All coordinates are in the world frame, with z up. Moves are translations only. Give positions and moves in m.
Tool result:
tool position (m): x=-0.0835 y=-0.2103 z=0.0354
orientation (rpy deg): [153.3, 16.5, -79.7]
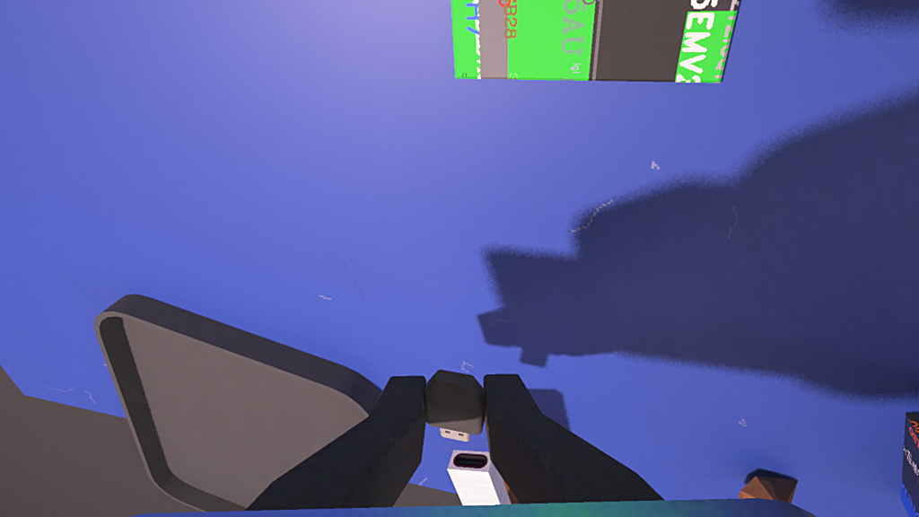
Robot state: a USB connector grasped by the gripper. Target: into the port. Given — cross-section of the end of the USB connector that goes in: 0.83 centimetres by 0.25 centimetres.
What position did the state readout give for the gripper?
x=-0.0835 y=-0.2103 z=0.0354
